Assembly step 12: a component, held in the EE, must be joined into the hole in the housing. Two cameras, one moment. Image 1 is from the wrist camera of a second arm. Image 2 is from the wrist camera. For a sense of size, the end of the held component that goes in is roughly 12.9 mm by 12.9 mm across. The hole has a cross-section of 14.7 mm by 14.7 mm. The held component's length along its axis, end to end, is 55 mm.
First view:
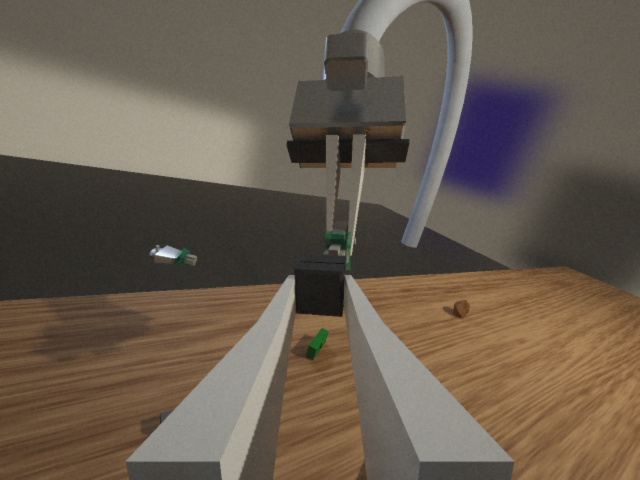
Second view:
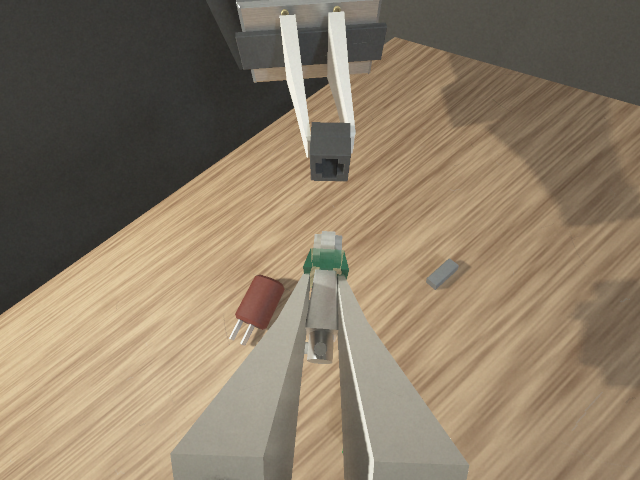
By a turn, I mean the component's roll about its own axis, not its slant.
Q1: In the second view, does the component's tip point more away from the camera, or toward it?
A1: Away

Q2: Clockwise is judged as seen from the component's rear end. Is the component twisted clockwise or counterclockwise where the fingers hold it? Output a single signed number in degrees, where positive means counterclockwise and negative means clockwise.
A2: 0
